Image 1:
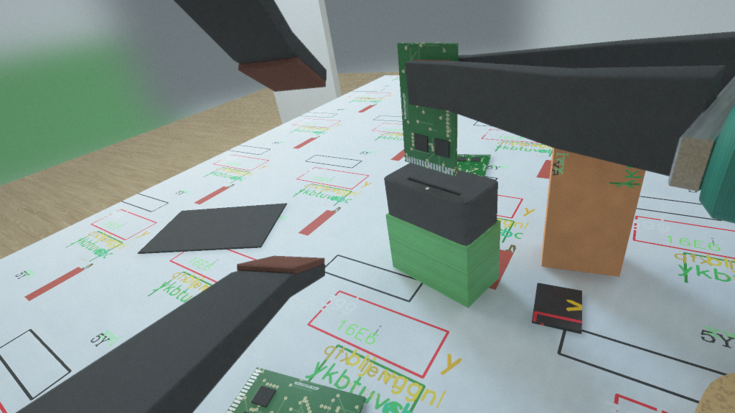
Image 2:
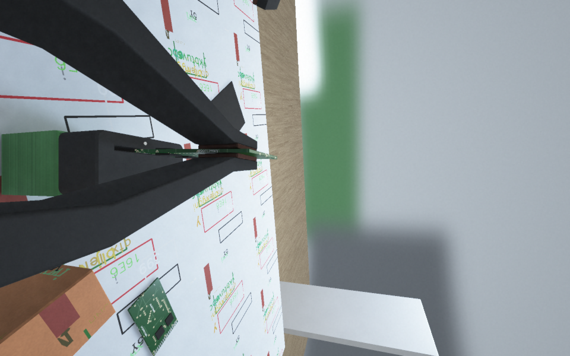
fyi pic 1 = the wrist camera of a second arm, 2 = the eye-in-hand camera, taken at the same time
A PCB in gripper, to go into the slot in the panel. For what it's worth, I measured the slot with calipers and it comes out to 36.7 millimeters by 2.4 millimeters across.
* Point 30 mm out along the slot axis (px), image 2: [188, 149]
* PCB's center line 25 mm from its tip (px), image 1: [428, 124]
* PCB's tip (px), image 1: [429, 168]
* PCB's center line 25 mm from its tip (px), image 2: [198, 154]
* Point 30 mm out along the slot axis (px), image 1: [429, 134]
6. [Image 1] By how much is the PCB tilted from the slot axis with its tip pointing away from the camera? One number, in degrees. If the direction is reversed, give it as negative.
-0.5
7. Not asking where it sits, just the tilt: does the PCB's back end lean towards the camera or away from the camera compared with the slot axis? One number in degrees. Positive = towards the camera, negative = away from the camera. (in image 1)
-0.5
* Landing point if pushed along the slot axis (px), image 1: [430, 183]
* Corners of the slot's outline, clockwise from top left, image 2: [115, 145], [168, 152], [168, 156], [115, 150]
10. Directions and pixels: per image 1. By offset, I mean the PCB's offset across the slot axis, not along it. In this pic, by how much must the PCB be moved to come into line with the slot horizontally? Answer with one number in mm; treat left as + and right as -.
-1.1 mm
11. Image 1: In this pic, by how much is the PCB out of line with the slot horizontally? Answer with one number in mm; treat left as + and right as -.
+1.1 mm
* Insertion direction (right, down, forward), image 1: [0.15, 0.86, 0.49]
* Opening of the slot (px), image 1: [432, 185]
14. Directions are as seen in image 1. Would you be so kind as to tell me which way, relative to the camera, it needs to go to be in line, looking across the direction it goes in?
Toward the camera
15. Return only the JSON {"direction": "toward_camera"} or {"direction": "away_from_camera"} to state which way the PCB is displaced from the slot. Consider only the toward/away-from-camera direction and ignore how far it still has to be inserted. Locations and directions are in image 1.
{"direction": "away_from_camera"}
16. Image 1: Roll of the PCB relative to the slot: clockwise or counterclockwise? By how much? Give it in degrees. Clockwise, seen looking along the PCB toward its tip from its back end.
0.6 degrees clockwise
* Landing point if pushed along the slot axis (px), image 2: [148, 154]
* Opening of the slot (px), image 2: [144, 151]
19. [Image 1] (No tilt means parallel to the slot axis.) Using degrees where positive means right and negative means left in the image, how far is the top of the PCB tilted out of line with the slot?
2.1°
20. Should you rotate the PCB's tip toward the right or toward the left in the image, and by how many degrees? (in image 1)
Toward the right, 2.1°
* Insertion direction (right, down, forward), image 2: [-0.96, 0.00, 0.29]
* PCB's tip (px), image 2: [161, 154]
